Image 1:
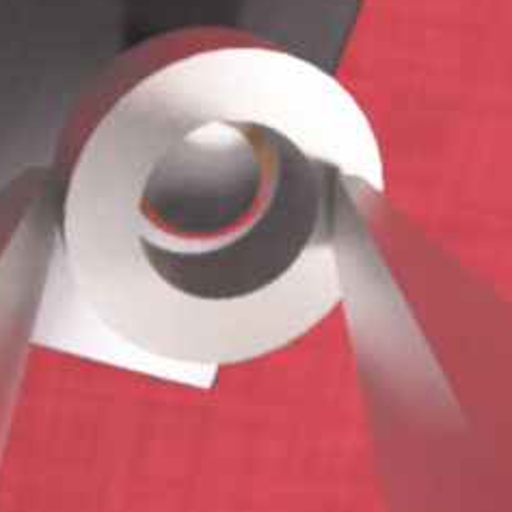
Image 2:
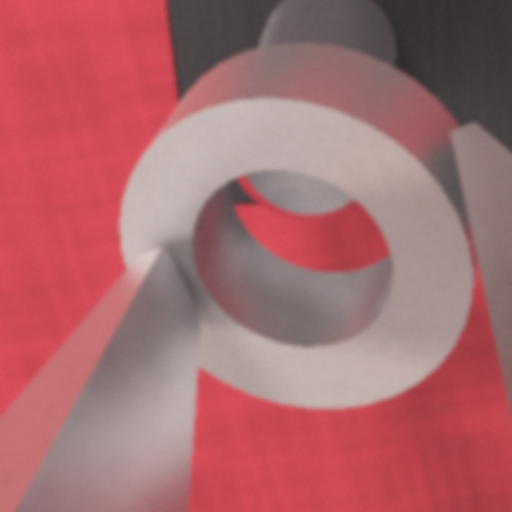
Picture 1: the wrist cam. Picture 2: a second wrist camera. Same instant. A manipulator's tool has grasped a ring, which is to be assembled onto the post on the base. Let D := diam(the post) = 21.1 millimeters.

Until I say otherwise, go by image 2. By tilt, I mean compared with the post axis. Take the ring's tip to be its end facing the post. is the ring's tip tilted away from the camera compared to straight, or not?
no
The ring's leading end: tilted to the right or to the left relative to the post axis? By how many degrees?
right, 8°
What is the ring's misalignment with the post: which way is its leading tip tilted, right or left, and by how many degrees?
Right, 8 degrees
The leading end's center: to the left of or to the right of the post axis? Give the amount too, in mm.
right, 2 mm
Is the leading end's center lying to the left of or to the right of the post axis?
right
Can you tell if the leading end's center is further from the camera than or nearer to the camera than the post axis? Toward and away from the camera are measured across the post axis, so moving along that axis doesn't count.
further
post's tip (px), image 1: x=202, y=178
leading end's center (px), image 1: x=200, y=172
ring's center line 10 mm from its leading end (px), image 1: x=221, y=199
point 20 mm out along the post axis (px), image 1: x=217, y=241
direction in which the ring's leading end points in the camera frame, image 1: [-0.28, -0.19, 0.94]
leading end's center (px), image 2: x=319, y=192
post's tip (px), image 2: x=307, y=153
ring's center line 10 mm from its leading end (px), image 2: x=299, y=239
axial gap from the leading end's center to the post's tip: 6 mm
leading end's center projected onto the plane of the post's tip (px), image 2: x=323, y=172
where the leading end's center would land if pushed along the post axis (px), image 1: x=196, y=157
